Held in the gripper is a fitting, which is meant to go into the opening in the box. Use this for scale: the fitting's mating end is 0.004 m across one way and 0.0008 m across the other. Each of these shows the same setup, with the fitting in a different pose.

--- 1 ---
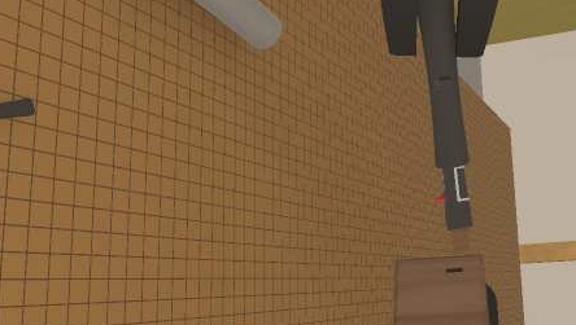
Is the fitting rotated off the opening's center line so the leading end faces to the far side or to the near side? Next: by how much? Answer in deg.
Near side, 18°
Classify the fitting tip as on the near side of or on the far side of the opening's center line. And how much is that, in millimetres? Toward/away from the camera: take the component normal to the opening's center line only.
Near side, 0.5 mm
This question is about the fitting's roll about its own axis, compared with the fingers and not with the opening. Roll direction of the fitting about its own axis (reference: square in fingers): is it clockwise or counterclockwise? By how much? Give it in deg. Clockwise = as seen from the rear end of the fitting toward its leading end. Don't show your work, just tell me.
Counterclockwise, 7°
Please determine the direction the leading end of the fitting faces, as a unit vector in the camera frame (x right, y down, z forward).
[0.11, 0.85, 0.52]

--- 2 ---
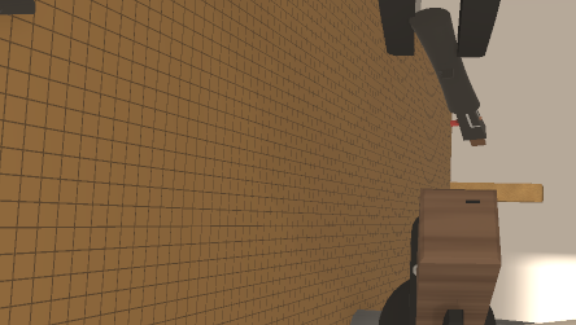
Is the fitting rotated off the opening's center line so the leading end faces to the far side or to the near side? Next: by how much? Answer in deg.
Far side, 17°
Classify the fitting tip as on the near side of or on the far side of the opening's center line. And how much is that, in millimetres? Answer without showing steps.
Far side, 5.8 mm
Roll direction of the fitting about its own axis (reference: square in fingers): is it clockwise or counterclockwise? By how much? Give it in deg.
Counterclockwise, 2°
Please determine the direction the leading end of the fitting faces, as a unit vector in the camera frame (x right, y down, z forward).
[0.21, 0.34, 0.92]

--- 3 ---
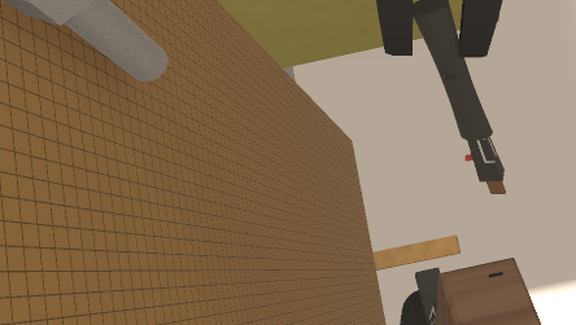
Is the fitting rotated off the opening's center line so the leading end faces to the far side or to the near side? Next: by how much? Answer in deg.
Far side, 7°
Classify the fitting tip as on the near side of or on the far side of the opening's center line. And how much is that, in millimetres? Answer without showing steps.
Far side, 7.1 mm
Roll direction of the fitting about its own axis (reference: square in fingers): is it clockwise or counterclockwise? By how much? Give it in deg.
Clockwise, 11°
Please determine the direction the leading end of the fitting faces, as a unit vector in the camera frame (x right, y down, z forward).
[0.28, 0.59, 0.76]

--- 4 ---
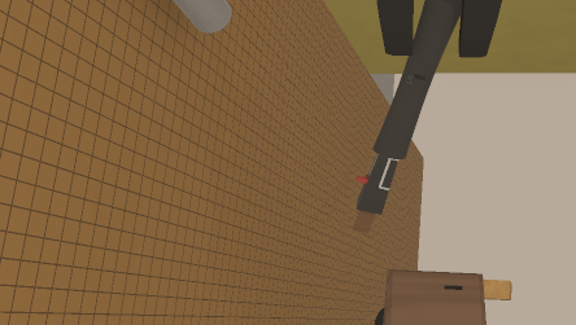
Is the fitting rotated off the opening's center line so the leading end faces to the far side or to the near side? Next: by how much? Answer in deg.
Near side, 11°
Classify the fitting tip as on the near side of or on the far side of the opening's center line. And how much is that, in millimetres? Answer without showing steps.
Far side, 12.8 mm
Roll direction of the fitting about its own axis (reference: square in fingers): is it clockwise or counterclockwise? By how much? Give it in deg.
Counterclockwise, 3°
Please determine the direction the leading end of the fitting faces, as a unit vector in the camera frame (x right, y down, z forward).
[-0.32, 0.76, 0.56]

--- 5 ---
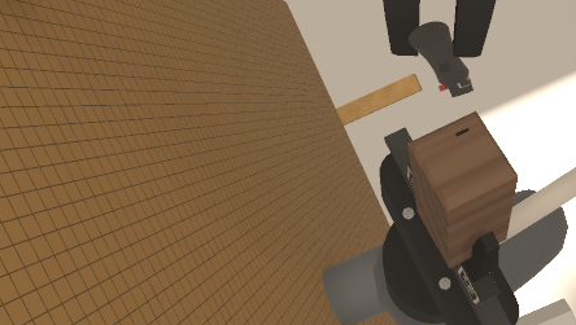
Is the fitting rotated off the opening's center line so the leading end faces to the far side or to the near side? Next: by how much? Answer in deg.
Far side, 23°
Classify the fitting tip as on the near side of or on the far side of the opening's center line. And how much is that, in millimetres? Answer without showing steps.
Far side, 5.7 mm
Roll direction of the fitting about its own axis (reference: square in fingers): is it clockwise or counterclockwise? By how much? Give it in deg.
Counterclockwise, 18°
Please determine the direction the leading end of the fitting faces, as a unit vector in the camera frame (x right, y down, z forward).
[0.15, 0.06, 0.99]

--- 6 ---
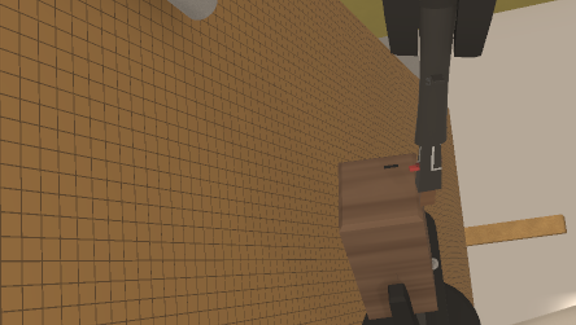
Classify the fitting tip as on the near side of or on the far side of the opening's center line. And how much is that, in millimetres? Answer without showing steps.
Near side, 20.2 mm
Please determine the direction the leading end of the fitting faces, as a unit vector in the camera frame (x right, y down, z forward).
[-0.04, 0.65, 0.76]

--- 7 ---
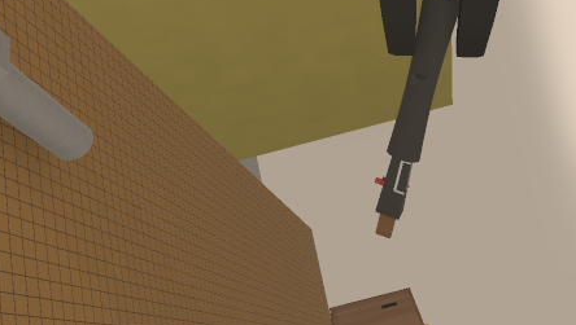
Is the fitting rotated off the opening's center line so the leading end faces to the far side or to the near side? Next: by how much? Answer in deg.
Near side, 4°
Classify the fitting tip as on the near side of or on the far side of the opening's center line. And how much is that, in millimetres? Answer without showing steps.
Far side, 0.7 mm
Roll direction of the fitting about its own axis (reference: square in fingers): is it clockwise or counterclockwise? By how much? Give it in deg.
Clockwise, 16°
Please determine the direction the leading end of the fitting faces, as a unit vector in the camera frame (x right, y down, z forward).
[-0.23, 0.79, 0.58]

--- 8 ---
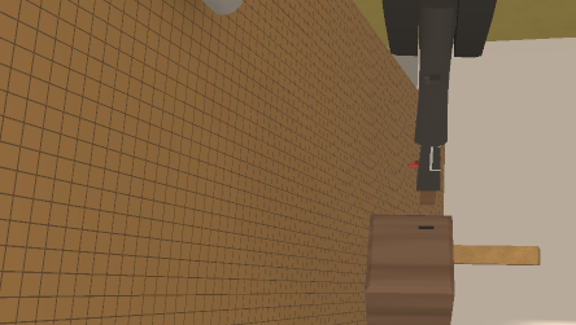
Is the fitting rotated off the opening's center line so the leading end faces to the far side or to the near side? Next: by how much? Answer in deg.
0°
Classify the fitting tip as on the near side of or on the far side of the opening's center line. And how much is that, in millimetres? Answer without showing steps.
0.0 mm
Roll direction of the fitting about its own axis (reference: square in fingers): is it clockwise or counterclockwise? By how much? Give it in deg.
0°
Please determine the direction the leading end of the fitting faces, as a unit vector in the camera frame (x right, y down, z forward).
[-0.04, 0.65, 0.76]
